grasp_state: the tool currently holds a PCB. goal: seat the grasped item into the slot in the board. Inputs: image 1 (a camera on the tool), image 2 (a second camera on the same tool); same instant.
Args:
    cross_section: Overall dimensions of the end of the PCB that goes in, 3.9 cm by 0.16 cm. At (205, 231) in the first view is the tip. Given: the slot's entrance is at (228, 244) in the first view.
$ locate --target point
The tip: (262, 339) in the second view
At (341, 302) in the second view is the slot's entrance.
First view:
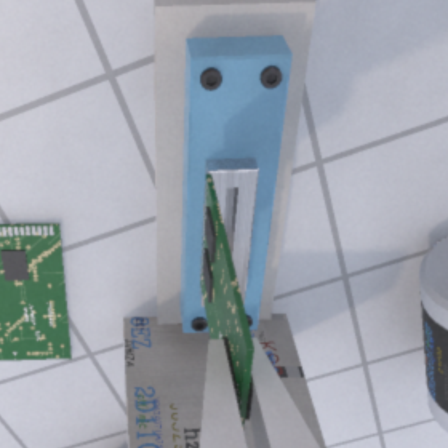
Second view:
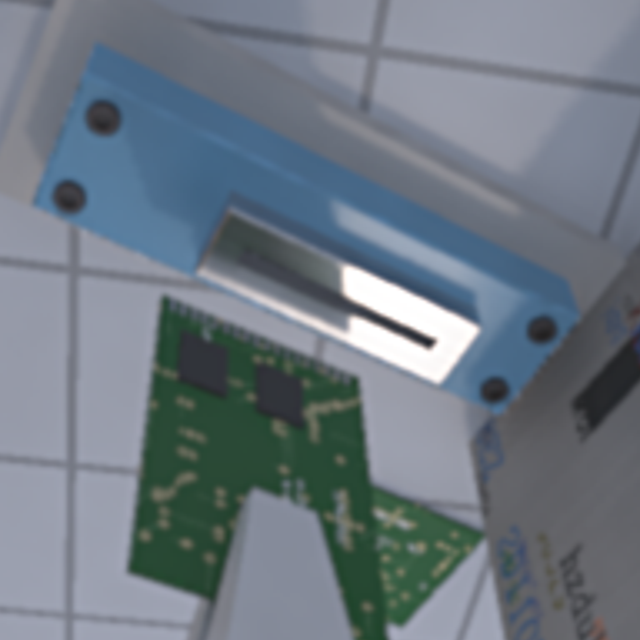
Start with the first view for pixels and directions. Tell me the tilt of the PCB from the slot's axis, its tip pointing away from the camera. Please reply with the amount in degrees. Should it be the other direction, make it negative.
-1
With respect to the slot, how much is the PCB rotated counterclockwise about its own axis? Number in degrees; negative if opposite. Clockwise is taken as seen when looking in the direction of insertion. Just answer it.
0
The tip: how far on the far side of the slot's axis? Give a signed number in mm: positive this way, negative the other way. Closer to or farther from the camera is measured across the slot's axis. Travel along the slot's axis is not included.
-13.1
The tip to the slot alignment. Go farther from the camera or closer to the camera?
Farther
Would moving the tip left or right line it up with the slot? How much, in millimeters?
5.8 mm right
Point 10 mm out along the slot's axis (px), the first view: (232, 264)
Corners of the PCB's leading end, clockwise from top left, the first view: (205, 173), (211, 173), (205, 282), (200, 282)
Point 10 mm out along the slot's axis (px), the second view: (342, 332)
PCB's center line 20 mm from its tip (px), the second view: (262, 407)
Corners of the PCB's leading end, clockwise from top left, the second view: (163, 293), (359, 376), (355, 382), (159, 300)
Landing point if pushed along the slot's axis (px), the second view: (263, 312)
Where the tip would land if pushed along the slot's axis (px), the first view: (202, 214)
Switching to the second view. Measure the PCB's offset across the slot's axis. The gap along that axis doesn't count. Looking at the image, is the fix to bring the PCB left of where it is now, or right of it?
The fix is to bring it right.
